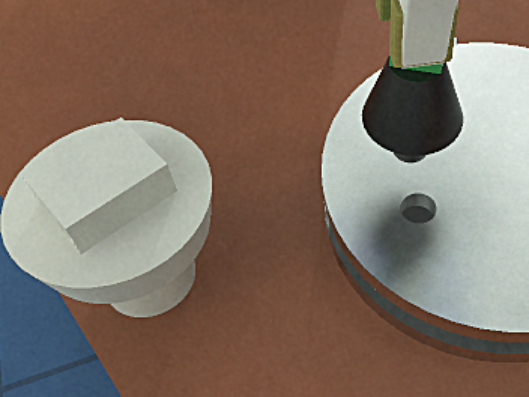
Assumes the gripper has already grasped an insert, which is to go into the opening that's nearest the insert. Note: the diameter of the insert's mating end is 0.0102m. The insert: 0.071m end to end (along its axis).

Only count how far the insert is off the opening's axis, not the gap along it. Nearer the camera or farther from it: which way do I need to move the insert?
Nearer the camera.

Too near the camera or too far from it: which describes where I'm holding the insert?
Too far from it.

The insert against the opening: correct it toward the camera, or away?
toward the camera

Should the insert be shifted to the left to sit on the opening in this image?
No

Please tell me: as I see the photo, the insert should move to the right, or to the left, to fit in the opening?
To the right
